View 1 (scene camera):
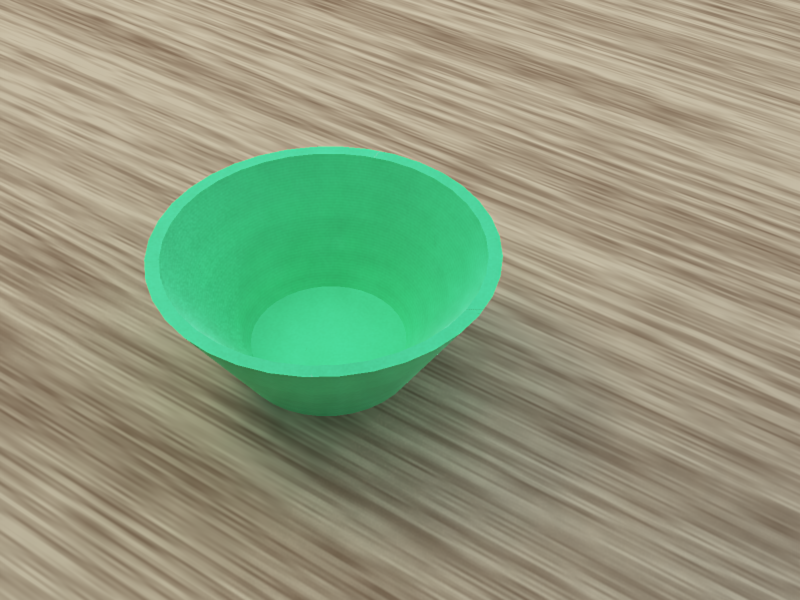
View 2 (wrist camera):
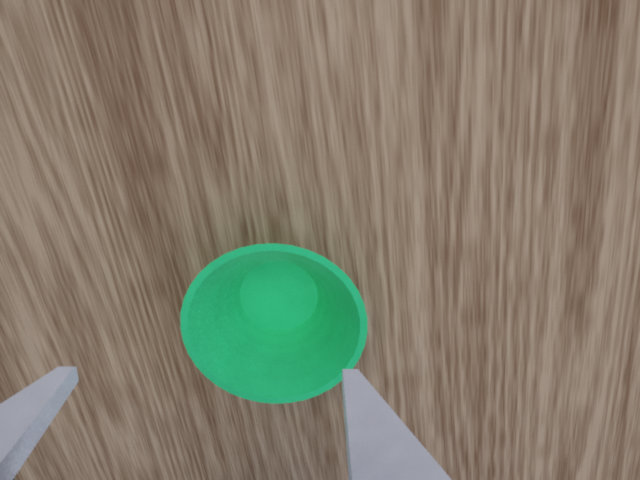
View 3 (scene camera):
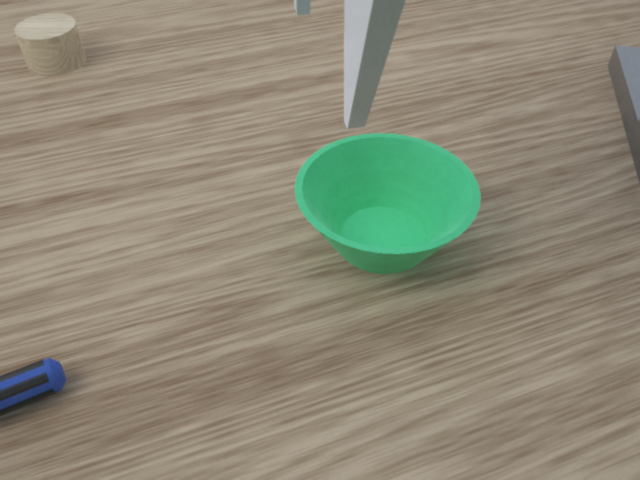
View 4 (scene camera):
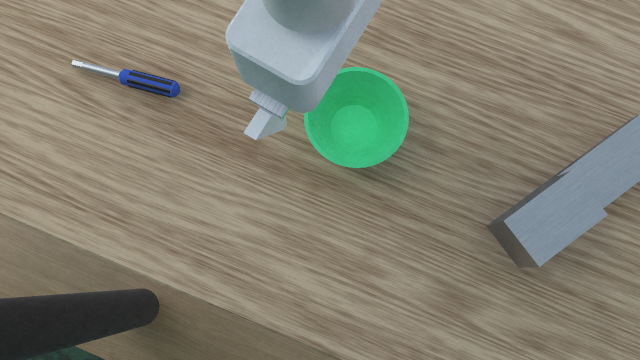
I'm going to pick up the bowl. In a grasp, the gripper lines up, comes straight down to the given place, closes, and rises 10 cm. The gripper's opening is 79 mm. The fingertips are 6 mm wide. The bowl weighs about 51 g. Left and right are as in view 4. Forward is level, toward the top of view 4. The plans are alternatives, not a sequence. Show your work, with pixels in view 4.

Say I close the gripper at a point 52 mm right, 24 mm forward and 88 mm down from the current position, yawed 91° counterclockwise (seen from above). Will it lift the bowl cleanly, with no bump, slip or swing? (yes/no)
Open fingertips: (334, 66) and (414, 108)
Their height above the table: 23 mm
Way in: clear.
The fingers overlap it by 12 mm from their tips.
They meet a corner or a slope.
That's too steep for friction to hold.
Answer: no

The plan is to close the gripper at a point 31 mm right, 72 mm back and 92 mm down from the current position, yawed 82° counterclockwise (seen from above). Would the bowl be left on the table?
Open fingertips: (314, 168) and (388, 226)
Their height above the table: 19 mm
Way in: clear.
Between the pads: nothing. They close 8 mm to the side of it.
Answer: Yes
